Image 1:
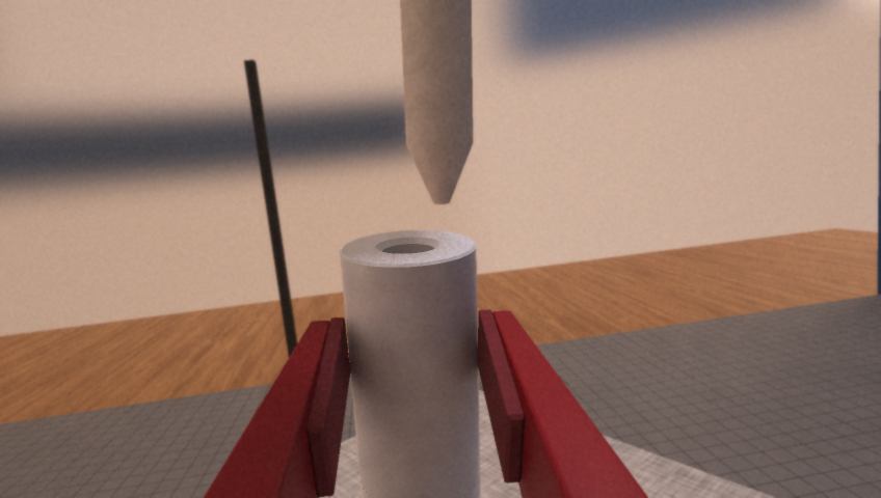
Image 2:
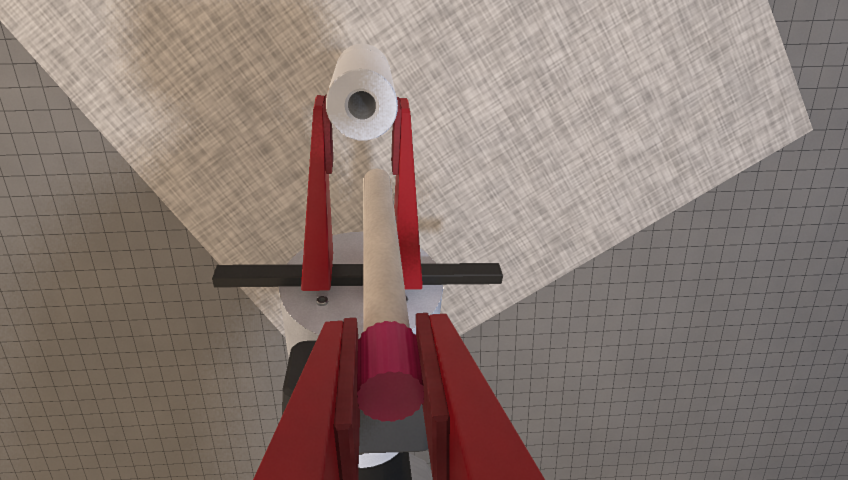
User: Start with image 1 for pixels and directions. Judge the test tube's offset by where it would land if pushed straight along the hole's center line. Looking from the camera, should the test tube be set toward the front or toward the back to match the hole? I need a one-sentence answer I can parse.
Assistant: It should be set toward the back.
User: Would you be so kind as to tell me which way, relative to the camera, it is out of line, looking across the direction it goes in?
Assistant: Toward the camera
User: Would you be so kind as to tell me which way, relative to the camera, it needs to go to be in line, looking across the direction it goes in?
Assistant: Away from the camera
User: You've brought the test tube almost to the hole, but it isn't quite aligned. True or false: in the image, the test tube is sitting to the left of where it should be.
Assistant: False
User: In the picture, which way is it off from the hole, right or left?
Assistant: right
